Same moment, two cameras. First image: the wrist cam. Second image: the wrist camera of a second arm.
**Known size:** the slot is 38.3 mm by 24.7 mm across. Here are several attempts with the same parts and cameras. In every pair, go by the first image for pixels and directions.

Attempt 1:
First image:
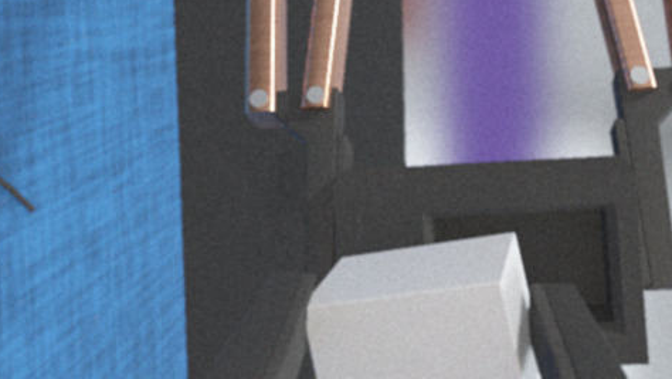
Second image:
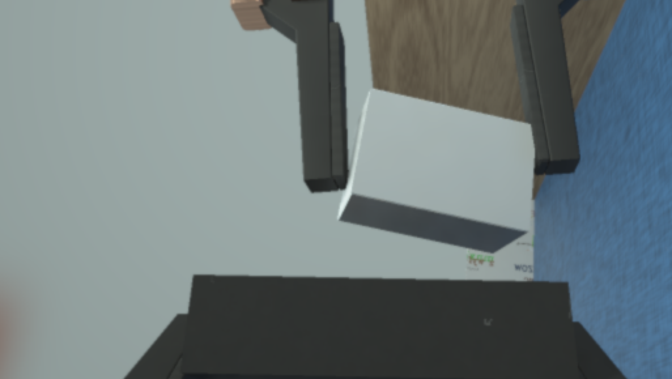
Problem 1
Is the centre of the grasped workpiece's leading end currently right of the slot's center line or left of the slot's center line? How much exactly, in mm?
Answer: left, 18 mm
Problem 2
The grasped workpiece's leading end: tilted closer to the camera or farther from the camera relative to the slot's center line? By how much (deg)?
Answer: 0°
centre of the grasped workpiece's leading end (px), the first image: [438, 301]
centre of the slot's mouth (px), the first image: [522, 272]

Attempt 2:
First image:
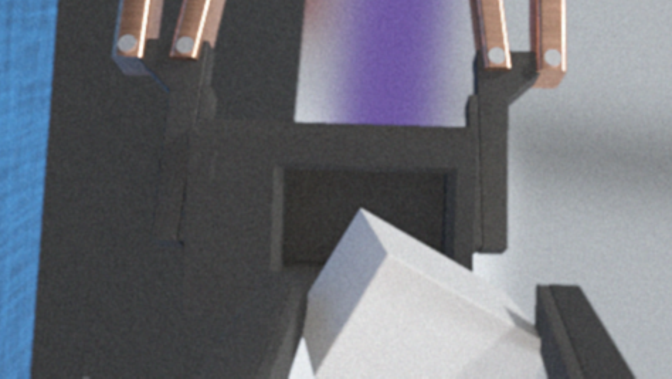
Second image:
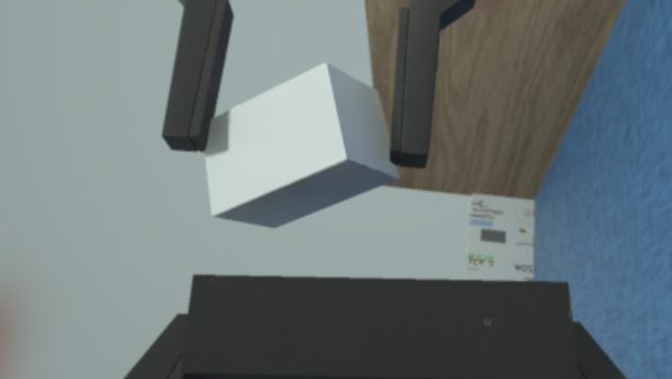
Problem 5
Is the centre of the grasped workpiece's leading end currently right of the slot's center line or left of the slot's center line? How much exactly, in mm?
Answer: right, 9 mm
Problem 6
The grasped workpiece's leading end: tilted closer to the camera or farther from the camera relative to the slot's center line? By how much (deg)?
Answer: closer, 1°
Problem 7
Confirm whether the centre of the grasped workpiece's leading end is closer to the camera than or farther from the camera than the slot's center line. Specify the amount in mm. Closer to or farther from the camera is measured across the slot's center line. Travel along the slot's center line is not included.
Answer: farther, 7 mm
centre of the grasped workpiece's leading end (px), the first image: [403, 300]
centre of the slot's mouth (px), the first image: [363, 227]

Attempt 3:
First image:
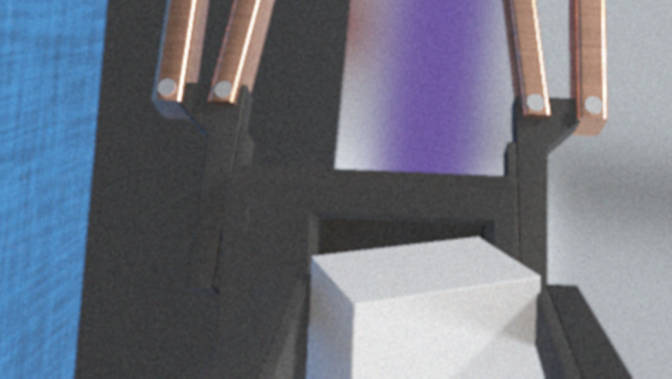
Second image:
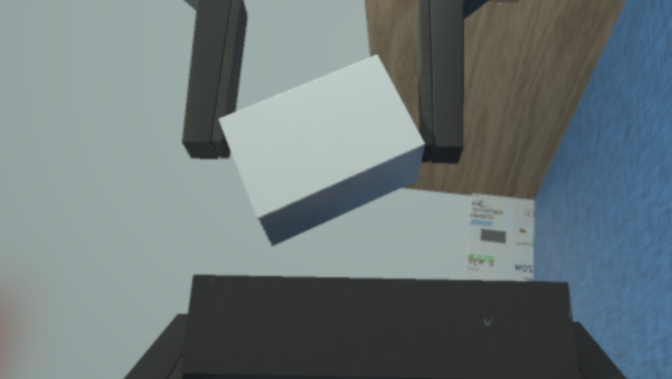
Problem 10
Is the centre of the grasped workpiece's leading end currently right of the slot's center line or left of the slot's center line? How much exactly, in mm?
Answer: 0 mm
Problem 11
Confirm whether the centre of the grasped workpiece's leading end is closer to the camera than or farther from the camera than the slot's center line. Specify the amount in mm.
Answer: closer, 2 mm
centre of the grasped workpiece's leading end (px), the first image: [396, 303]
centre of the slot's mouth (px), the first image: [399, 279]
